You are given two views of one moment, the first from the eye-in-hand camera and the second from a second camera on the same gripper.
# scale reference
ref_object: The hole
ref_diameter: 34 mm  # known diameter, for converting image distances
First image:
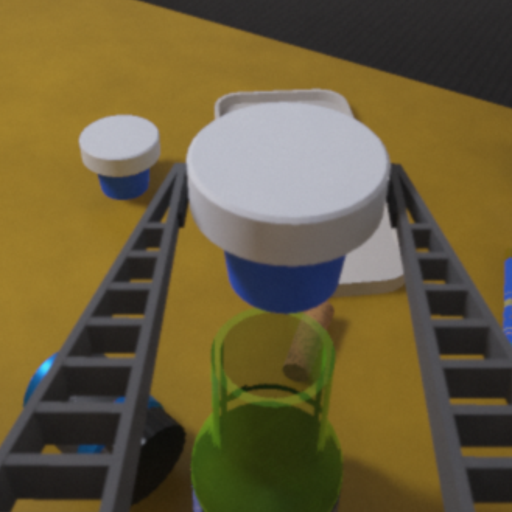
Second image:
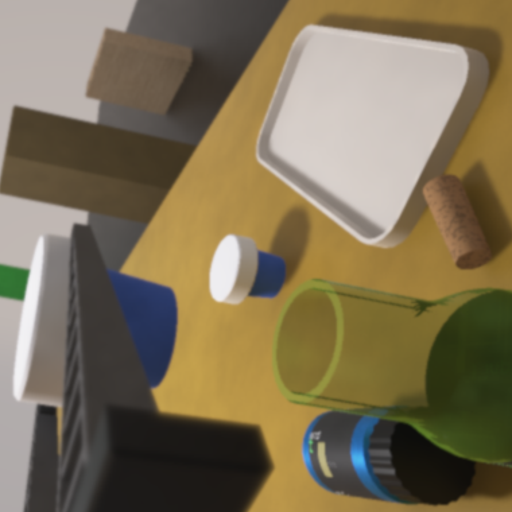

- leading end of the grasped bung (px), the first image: [284, 271]
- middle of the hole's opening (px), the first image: [273, 352]
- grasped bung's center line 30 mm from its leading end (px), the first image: [287, 181]
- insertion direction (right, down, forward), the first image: [-0.04, 0.80, 0.59]
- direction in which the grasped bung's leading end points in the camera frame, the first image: [-0.02, 0.80, 0.60]
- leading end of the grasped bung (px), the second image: [159, 337]
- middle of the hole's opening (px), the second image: [304, 340]
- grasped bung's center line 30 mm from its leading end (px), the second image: [56, 320]
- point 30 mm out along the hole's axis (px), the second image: [214, 324]
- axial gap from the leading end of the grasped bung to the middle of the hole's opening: 50 mm
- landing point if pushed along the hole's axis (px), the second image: [321, 366]
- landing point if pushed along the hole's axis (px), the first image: [277, 388]
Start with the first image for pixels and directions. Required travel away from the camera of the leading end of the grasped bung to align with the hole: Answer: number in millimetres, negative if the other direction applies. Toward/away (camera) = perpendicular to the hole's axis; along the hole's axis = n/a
13
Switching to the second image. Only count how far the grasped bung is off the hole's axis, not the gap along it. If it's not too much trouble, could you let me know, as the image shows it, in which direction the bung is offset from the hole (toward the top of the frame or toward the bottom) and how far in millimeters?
Toward the bottom of the frame, 7 mm
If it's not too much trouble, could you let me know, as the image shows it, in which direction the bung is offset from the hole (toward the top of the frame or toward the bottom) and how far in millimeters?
Toward the bottom of the frame, 7 mm
